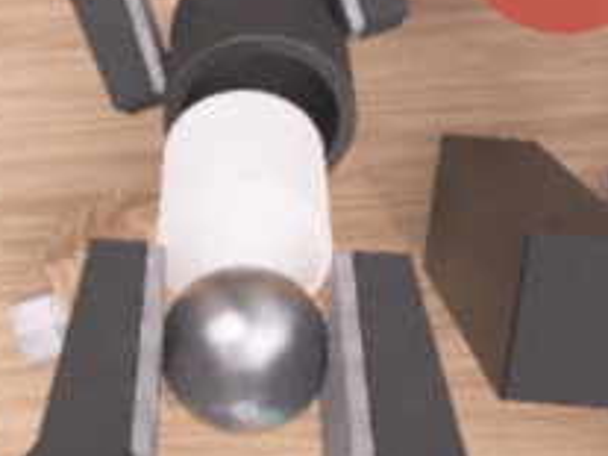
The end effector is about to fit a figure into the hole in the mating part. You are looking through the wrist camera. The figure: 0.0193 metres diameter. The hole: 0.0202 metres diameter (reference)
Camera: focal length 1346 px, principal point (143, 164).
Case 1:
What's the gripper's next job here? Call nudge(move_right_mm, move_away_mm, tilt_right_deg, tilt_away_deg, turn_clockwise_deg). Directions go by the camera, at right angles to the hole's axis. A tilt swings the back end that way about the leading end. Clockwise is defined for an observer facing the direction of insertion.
nudge(2.1, 0.0, 0, 0, 0)

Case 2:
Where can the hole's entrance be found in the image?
(259, 121)

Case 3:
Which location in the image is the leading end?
(243, 156)

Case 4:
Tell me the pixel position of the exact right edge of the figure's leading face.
(318, 155)

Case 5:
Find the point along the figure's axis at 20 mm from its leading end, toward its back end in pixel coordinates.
(243, 259)

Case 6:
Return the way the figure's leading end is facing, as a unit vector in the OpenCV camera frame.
[0.06, -0.57, 0.82]

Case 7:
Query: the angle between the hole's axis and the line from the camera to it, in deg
33 degrees

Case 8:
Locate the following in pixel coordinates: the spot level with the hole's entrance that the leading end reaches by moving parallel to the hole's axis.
(243, 121)
